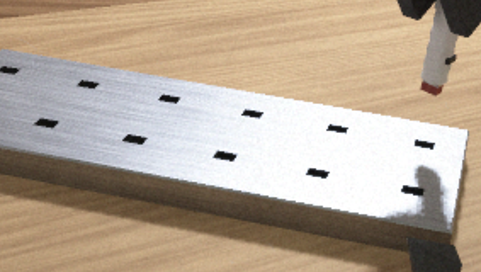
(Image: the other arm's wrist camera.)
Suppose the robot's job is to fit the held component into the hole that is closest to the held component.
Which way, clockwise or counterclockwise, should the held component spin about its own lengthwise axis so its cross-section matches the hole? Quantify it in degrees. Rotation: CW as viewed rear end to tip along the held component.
Can't tell exactly from this view: probably between 2.0° clockwise and 42.0° counterclockwise. A closer look or another angle would help.
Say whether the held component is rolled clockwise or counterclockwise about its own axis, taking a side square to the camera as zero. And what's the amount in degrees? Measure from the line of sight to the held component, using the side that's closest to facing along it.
Hard to tell from this view: probably between 51.0° clockwise and 8.0° clockwise. I'd look again from closer, or from another side.
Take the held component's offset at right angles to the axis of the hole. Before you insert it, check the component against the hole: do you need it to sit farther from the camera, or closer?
Closer
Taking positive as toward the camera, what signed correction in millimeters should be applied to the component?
+2.7 mm
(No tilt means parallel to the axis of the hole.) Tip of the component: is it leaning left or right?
Left.
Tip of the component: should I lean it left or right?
Right.
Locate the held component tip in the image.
(430, 91)
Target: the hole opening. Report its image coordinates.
(424, 144)
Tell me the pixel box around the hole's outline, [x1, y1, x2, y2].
[413, 139, 435, 149]
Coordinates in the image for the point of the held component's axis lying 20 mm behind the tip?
(443, 36)
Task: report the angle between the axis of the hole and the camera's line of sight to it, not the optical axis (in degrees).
58.8°
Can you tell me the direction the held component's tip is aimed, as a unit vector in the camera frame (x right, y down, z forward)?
[-0.17, 0.82, 0.54]
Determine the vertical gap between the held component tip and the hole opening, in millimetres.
19.6 mm
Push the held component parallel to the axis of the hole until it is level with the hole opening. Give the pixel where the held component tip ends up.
(423, 140)
